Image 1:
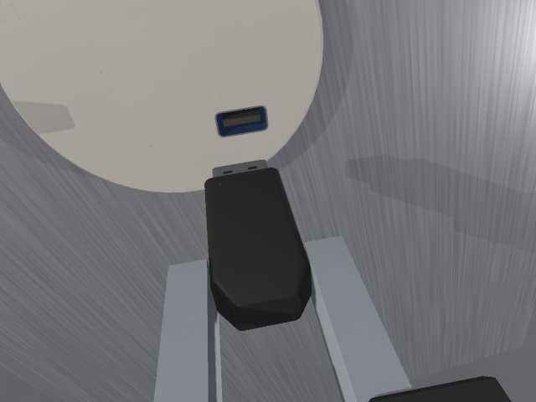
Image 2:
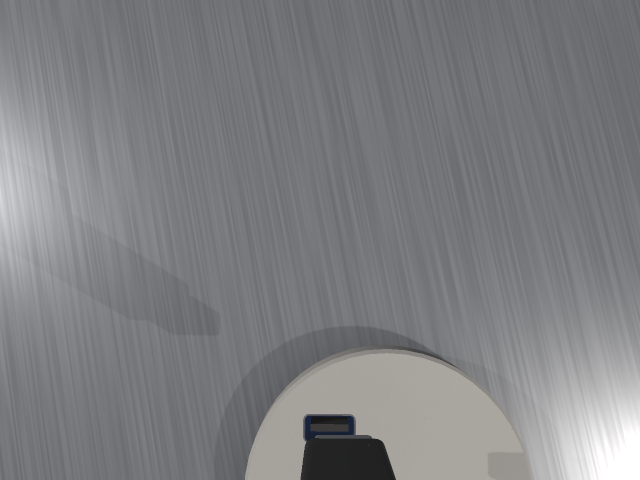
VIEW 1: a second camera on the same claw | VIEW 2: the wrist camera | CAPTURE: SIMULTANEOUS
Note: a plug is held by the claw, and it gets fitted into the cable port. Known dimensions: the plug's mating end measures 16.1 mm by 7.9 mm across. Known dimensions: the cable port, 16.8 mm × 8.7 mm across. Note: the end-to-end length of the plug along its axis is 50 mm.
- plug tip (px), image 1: (240, 174)
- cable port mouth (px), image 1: (242, 121)
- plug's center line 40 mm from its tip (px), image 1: (260, 276)
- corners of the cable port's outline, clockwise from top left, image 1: (215, 114), (264, 106), (267, 128), (219, 136)
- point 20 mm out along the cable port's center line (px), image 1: (249, 151)
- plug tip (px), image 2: (343, 449)
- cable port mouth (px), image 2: (329, 428)
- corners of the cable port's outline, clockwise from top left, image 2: (304, 415), (354, 415), (354, 442), (304, 441)
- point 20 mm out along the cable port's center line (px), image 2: (329, 455)
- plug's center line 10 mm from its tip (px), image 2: (345, 466)
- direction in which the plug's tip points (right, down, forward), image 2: [0.02, 0.07, 1.00]
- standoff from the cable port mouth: 25.4 mm
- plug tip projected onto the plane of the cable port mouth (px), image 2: (340, 416)
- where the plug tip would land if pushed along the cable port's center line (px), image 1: (232, 133)
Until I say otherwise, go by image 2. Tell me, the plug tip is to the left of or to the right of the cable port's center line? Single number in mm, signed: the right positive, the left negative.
+4.0
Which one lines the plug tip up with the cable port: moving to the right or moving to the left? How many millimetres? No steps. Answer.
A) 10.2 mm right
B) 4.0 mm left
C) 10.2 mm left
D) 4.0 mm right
B
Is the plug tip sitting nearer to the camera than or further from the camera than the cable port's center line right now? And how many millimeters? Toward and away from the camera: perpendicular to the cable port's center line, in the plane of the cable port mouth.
nearer, 3.7 mm
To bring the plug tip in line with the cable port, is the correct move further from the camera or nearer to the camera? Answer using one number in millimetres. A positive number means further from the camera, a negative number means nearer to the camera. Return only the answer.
+3.7
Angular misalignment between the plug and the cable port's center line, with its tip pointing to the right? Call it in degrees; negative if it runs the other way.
0.0
